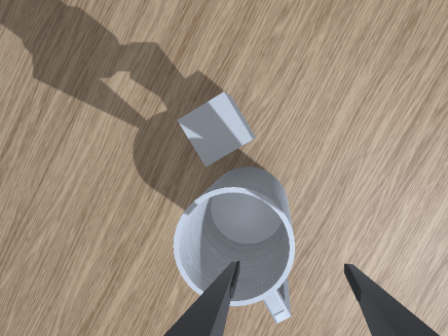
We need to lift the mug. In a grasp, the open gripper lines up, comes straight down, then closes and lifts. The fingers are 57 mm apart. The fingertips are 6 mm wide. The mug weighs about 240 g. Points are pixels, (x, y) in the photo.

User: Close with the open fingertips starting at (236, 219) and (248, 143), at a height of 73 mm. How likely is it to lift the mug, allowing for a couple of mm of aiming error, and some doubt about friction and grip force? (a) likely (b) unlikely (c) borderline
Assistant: a
